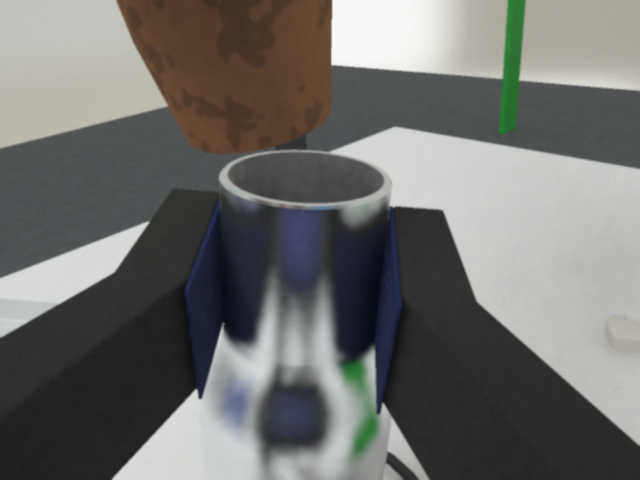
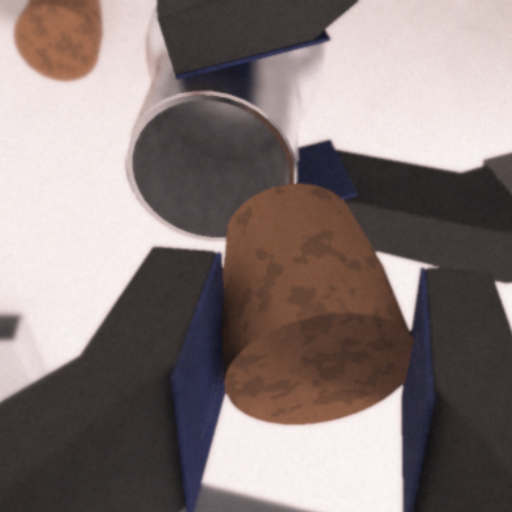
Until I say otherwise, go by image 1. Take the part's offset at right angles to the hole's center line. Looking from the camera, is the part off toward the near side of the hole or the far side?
Near side

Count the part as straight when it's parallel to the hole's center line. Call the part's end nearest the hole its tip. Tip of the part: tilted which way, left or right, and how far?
13° to the right

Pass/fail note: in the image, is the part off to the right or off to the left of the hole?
Off to the left

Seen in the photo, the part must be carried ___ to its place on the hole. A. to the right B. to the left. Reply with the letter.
A

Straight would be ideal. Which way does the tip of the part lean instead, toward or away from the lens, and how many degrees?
Away from the lens, 8°

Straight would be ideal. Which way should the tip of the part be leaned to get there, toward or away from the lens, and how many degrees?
Toward the lens, 8°

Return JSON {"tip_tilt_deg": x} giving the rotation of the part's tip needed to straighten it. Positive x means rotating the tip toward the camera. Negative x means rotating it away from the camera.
{"tip_tilt_deg": 8}
